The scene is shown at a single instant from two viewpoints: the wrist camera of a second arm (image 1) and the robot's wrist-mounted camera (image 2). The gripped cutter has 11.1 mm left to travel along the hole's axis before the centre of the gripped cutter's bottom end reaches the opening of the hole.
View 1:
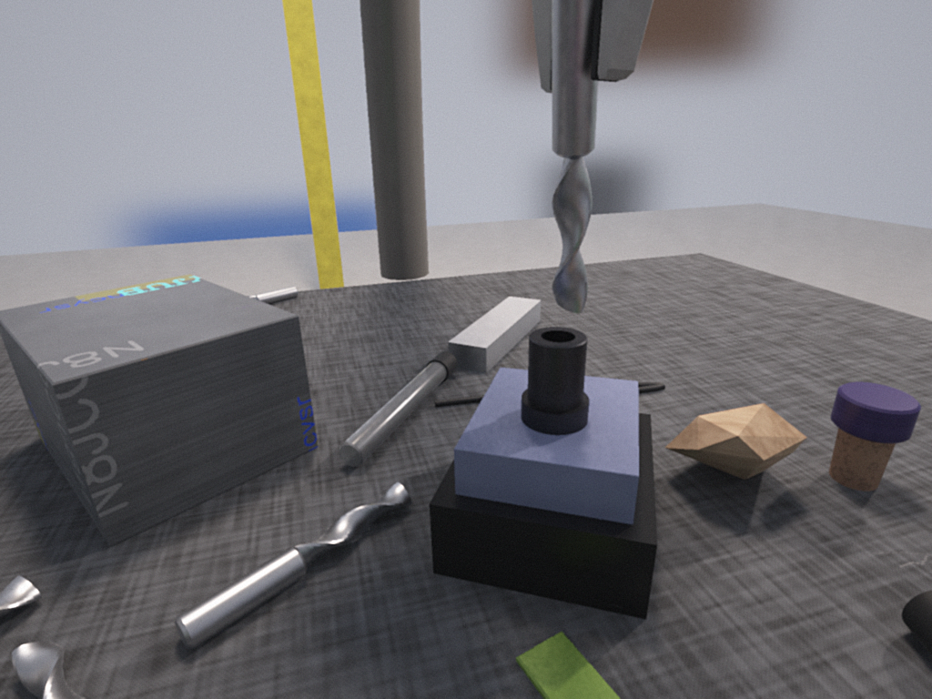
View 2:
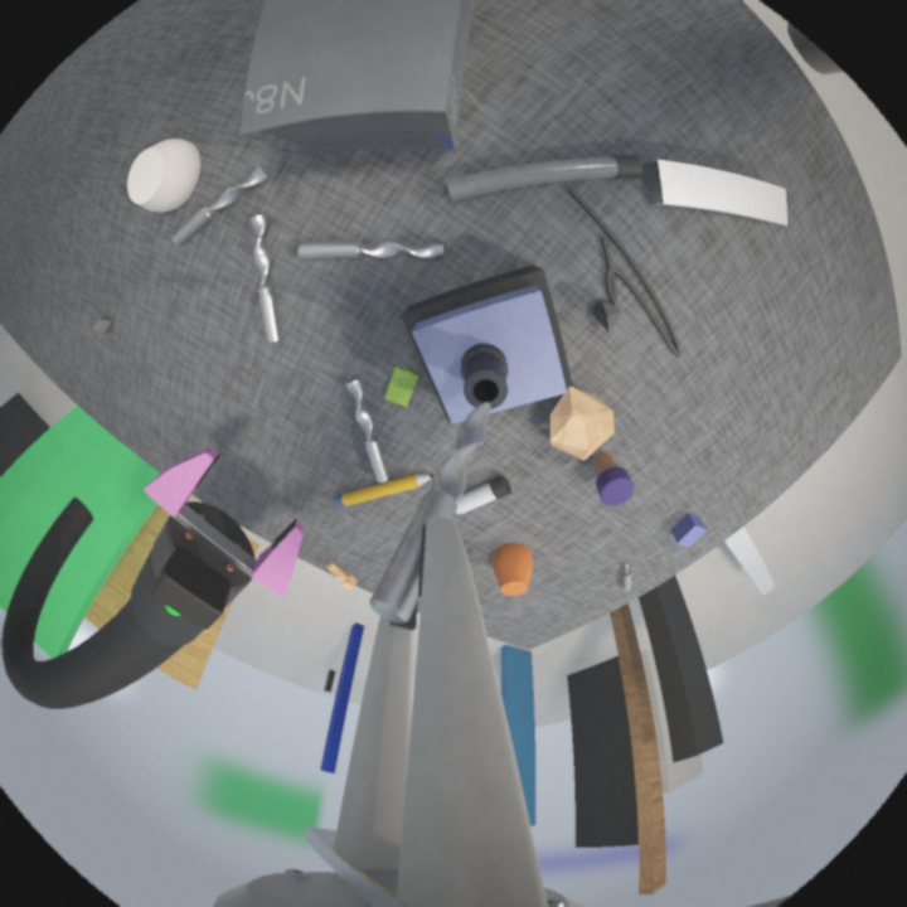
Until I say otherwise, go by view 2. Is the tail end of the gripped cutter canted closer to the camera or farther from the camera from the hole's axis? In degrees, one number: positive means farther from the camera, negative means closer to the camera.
5
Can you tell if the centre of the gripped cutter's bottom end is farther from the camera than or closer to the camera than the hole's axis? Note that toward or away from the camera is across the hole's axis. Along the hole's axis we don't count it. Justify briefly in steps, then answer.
View 2: leading end at (483, 412), hole at (485, 391)
View 1: leading end at (569, 305), hole at (558, 336)
Let g be the gap along the axis, d the offset away from view 2's camera, and s the offset to the right in view 2
s ≈ -1.5 mm
In view 2 it looks 8.2 mm out along the axis: 0.44 g + 0.9 d + 0.01 s = 8.2
In view 1 it looks 9.4 mm out along the axis: 0.93 g - 0.13 d + 0.33 s = 9.4
Solving: g = 11.2 mm, d = 3.7 mm
Answer: Farther
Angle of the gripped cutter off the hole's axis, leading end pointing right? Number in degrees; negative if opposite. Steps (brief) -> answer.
Leading end at (483, 412)
50 mm back along its center line: (437, 508)
If it were straight, that would be at (486, 503)
The difference has a component of 49.9 px left
At about 3.55 px/mm, that's 49.9 / 3.55 = 14.1 mm
Its tail end leans asin(14.1 / 50) = 16° that way, so its leading end points right
Answer: 16
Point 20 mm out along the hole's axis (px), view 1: (561, 274)
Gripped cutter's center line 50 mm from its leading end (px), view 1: (573, 138)
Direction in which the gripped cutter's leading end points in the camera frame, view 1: [0.10, 0.78, 0.62]
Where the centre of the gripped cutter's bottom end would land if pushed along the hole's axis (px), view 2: (482, 399)
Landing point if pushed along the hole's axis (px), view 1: (567, 339)
